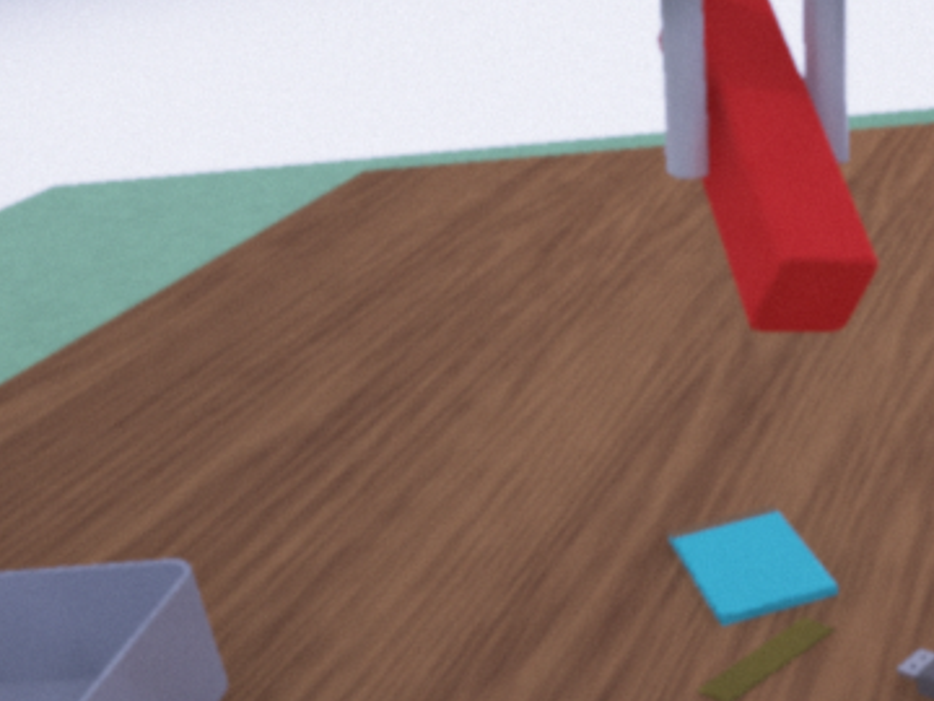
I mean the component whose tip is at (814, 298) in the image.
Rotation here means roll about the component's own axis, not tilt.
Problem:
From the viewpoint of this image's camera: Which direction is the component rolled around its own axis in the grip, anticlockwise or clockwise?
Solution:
Clockwise
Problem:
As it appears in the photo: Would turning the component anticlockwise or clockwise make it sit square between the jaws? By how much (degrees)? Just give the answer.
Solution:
Anticlockwise, 9°
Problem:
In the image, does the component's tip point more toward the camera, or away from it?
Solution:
Toward
